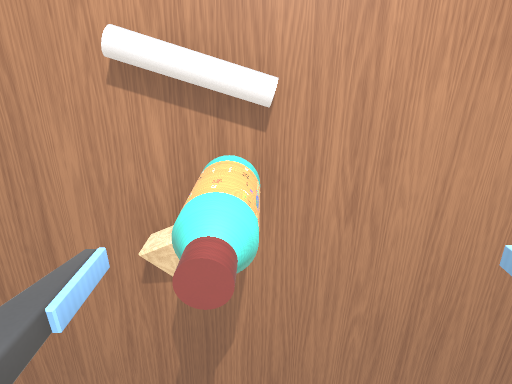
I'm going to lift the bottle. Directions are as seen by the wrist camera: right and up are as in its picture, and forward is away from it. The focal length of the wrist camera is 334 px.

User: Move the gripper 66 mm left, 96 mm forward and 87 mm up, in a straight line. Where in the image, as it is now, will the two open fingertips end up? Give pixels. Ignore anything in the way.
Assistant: [66, 71] and [258, 67]

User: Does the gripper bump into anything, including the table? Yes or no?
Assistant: No
